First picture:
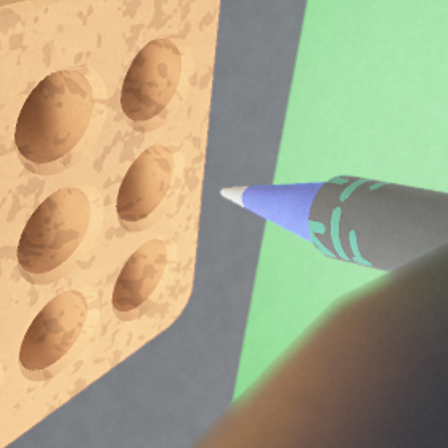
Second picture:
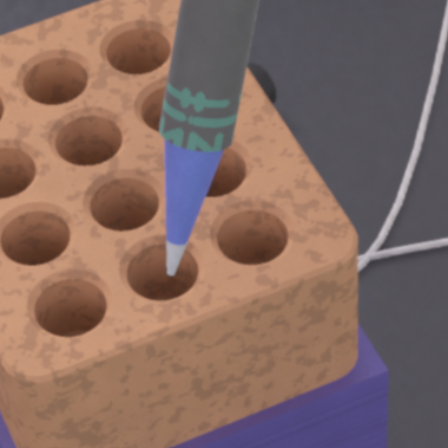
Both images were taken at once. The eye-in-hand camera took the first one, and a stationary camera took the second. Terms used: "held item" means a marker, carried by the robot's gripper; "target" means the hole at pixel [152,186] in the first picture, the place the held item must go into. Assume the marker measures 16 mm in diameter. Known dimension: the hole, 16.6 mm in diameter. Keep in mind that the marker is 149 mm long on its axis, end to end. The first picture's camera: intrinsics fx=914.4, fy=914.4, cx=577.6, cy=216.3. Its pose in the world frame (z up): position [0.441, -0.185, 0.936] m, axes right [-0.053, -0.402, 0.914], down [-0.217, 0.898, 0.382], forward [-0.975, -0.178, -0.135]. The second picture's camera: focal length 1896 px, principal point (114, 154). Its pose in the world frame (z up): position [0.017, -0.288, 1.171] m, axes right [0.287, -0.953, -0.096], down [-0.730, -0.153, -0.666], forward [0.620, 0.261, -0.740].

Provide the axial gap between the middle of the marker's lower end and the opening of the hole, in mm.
9.7
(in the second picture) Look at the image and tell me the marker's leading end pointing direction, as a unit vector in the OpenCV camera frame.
[-0.14, 0.89, 0.43]
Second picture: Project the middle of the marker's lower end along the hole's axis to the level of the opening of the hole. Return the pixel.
(174, 300)
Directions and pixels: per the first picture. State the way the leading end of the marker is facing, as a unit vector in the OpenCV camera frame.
[-0.84, -0.15, 0.51]
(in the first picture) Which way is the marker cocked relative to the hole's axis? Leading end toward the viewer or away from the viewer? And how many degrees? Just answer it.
25.0° away
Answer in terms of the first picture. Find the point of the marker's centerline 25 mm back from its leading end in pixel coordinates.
(307, 209)
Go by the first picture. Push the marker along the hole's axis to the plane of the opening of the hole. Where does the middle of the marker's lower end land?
(184, 174)
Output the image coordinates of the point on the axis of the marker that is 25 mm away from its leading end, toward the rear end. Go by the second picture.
(188, 173)
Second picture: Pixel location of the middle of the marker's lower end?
(170, 273)
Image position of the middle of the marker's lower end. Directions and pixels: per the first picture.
(224, 191)
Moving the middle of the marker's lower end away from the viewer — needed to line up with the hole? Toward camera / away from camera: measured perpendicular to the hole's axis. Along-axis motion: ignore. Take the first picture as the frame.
no
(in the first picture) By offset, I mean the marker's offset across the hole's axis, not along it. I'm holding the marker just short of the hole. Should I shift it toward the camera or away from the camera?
I should shift it toward the camera.
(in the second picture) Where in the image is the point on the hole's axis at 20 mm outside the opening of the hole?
(155, 211)
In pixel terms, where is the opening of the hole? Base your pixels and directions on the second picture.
(162, 267)
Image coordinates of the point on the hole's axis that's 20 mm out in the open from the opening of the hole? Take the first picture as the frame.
(239, 225)
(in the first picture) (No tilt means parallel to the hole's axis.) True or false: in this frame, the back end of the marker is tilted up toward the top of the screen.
True
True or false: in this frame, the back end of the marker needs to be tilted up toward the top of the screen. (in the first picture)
False
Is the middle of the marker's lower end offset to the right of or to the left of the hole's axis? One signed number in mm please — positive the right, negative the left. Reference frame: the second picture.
1.8
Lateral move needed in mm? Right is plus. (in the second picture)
-1.8 mm
